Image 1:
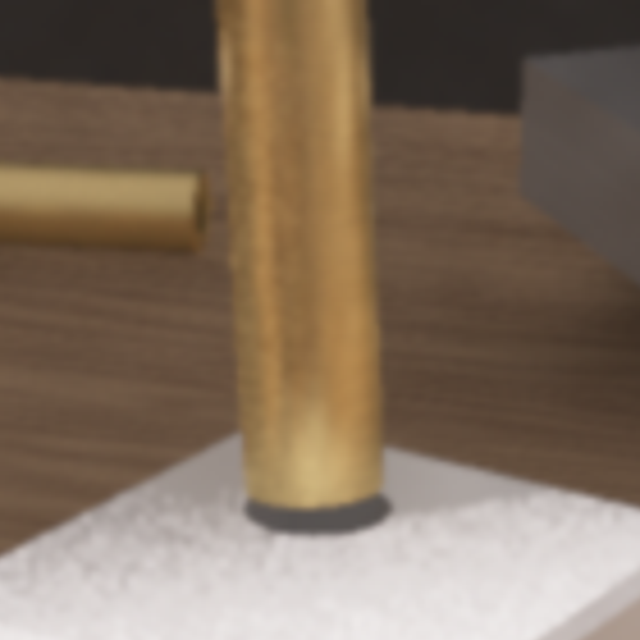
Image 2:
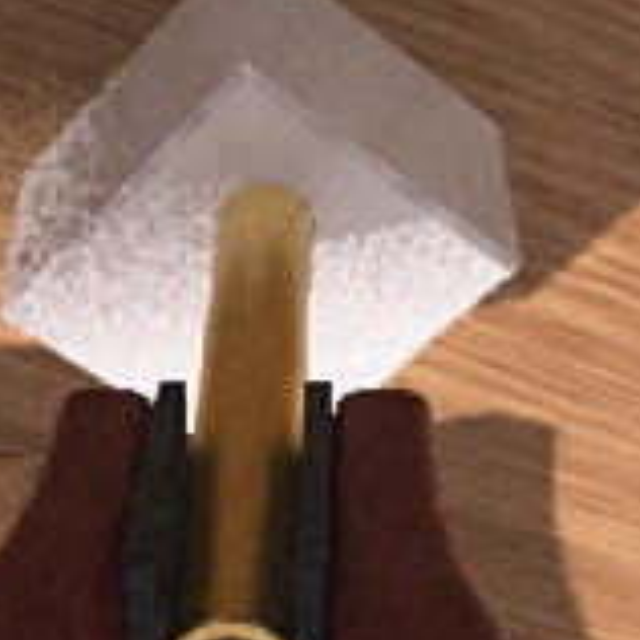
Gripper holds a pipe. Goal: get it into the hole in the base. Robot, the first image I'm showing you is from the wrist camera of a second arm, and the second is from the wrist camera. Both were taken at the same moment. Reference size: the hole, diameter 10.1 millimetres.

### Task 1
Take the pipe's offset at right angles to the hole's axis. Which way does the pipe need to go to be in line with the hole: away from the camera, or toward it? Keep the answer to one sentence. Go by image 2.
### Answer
It needs to go away from the camera.

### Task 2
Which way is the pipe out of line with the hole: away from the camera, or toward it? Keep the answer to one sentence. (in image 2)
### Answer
It is out of line toward the camera.

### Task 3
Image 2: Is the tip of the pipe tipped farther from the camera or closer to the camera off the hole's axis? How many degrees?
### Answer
farther, 6°

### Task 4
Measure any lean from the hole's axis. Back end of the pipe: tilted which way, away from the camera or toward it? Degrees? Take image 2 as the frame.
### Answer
Toward the camera, 6°

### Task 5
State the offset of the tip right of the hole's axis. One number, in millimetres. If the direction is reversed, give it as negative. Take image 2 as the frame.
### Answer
-0.1
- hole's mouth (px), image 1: (317,508)
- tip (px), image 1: (314,485)
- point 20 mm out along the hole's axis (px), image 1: (318,221)
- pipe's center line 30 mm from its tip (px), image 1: (293,35)
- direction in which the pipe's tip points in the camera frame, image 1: [0.08, 0.93, 0.36]
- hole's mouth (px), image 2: (266,226)
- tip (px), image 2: (265,223)
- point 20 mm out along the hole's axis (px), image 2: (266,354)
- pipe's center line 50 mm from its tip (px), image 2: (240,548)
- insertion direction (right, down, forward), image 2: [-0.03, -0.62, 0.78]
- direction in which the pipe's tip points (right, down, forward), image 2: [0.00, -0.54, 0.84]
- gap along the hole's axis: 1.1 mm
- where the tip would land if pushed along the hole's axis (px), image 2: (265,216)
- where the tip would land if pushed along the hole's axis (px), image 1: (314,501)

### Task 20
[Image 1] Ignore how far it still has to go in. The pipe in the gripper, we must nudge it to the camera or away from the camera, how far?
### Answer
To the camera, 1.2 mm.

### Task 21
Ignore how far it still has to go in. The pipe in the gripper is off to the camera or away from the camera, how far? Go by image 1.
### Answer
Away from the camera, 1.2 mm.
